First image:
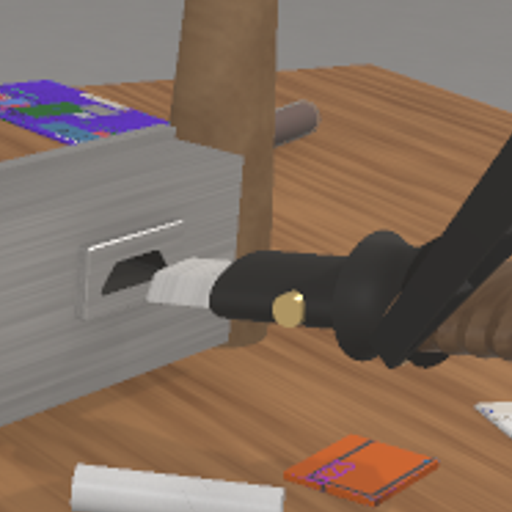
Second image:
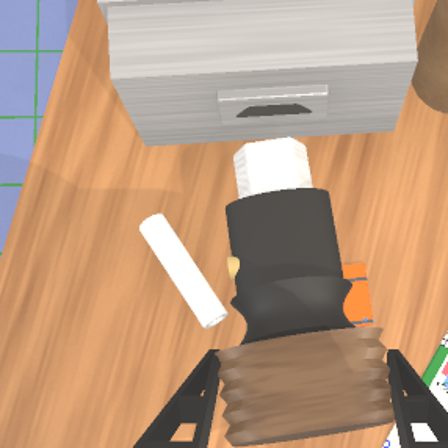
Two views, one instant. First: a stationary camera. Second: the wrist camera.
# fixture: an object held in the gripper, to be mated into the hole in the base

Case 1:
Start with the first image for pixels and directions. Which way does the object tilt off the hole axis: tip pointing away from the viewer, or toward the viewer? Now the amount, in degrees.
Toward, 1°

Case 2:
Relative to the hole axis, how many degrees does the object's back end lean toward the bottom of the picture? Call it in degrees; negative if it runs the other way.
-10

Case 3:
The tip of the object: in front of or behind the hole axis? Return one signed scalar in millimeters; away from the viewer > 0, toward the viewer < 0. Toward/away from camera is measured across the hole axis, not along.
-3.2

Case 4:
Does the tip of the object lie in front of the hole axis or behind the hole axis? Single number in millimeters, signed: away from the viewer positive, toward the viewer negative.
-3.2

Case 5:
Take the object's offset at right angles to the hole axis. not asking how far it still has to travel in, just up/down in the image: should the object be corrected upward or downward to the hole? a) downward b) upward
a

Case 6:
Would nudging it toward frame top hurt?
Yes
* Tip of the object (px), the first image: [173, 277]
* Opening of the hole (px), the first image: [136, 270]
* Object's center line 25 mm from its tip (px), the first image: [266, 285]
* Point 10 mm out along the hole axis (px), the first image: [169, 280]
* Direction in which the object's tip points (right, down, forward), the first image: [-0.84, -0.13, 0.52]
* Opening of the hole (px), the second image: [274, 110]
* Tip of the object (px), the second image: [268, 145]
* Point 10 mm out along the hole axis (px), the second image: [276, 139]
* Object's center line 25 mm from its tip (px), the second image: [279, 214]
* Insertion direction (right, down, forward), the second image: [-0.07, -0.99, 0.08]
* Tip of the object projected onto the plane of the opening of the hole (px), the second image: [266, 107]
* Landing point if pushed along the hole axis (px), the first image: [130, 264]
